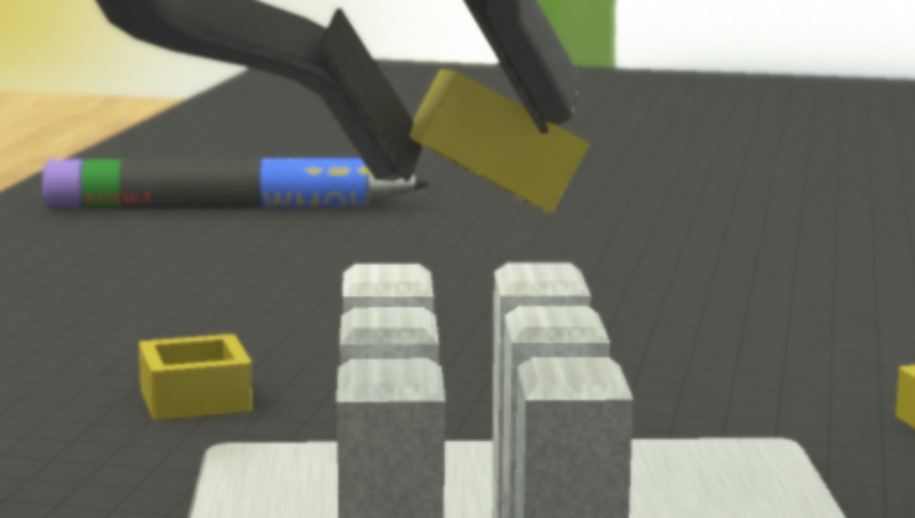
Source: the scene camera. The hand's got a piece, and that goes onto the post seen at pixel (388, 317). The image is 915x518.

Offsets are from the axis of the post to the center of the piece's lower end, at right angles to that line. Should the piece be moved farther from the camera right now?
Yes

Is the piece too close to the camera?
Yes.

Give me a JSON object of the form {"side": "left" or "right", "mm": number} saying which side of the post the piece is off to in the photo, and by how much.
{"side": "right", "mm": 13}

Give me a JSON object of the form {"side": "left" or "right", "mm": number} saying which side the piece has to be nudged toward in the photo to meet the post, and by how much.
{"side": "left", "mm": 13}

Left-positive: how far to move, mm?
13 mm

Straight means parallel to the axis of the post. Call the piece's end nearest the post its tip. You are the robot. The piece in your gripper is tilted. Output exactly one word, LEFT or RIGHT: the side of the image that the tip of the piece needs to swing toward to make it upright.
RIGHT

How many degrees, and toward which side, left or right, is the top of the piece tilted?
28 degrees, right

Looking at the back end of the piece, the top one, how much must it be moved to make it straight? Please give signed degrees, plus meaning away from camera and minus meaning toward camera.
-12°

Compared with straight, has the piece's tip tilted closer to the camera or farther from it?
Closer to the camera.

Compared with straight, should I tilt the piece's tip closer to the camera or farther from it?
Farther from the camera.
